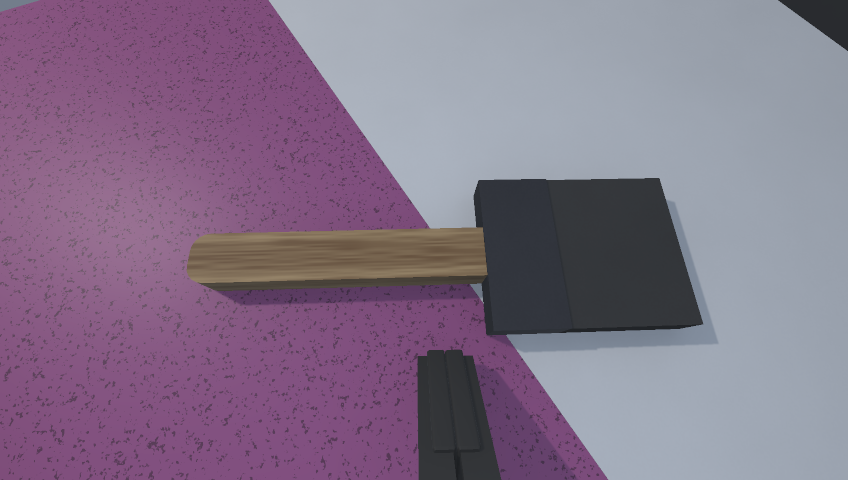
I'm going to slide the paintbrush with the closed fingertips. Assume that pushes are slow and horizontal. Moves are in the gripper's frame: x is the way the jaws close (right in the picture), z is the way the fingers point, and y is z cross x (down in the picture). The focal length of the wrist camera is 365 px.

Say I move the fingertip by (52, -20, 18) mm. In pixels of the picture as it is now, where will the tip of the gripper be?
(583, 285)

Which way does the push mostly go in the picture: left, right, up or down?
right

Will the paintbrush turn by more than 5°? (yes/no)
yes

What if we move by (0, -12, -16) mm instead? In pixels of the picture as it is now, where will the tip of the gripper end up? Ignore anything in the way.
(449, 370)
